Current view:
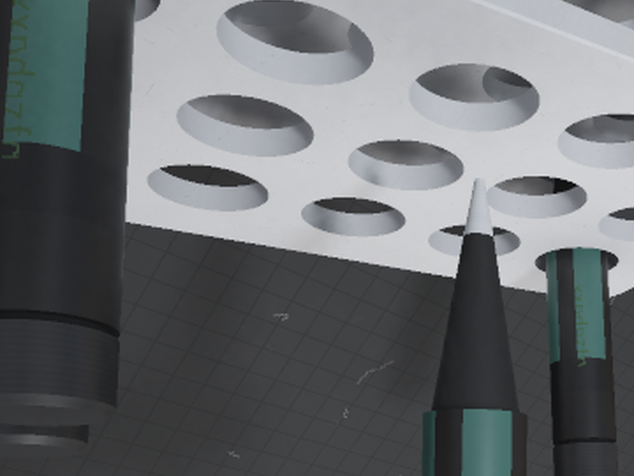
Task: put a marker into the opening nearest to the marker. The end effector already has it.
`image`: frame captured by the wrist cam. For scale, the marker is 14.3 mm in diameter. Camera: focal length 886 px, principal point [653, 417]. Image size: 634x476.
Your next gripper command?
Swing the marker's back end 2° to the right and 4° toward the viewer, pivoting on its leading end. Move the marker 3.7 mm away from the viewer. Then guide it straight in.
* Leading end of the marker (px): [479, 180]
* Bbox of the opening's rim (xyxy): [408, 63, 539, 131]
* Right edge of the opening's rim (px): [539, 102]
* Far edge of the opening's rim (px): [476, 131]
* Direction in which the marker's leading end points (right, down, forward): [0.00, -0.99, 0.10]
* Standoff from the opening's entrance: 14.6 mm
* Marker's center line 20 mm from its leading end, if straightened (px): [482, 313]
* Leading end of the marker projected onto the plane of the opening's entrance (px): [477, 87]
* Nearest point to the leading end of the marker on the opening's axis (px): [477, 190]
